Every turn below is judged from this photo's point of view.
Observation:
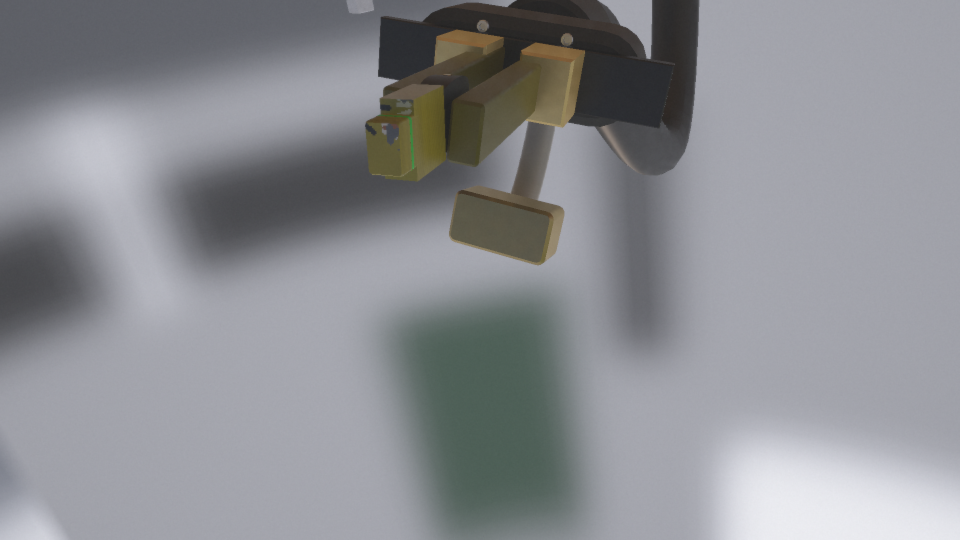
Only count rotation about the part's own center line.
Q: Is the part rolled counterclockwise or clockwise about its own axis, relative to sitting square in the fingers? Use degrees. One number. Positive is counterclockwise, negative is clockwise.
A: 8
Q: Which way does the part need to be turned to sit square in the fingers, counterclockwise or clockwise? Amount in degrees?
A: Clockwise, 8°
